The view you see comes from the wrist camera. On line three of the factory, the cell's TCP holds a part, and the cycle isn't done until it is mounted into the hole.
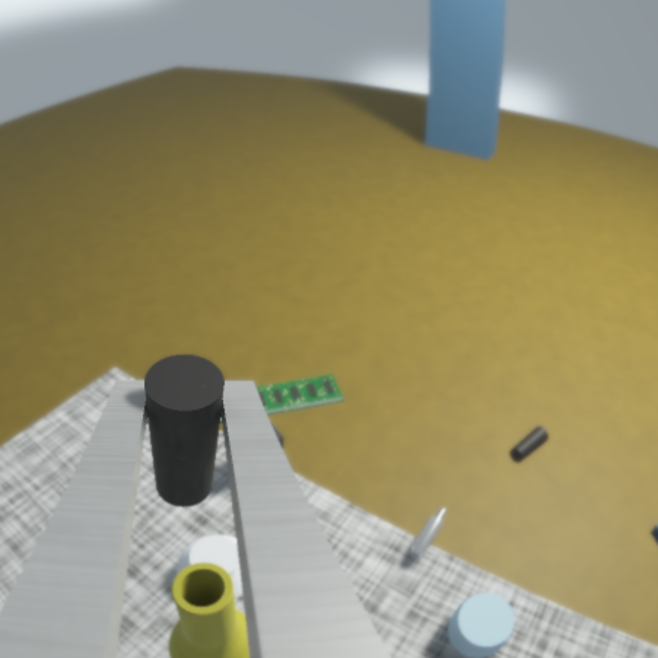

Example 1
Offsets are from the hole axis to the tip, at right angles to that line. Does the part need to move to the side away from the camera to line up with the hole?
Yes
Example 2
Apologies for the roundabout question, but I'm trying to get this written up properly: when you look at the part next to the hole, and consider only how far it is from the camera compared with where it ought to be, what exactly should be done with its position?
Move it farther from the camera
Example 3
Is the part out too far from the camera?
No
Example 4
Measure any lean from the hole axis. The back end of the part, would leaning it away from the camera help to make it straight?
Yes
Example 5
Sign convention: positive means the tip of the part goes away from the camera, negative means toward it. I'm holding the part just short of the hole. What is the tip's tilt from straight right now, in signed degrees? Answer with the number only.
3
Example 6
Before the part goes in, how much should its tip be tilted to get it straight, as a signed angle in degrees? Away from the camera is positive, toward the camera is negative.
-3°
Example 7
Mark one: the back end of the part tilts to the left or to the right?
right
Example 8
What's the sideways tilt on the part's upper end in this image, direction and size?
Right, 6°
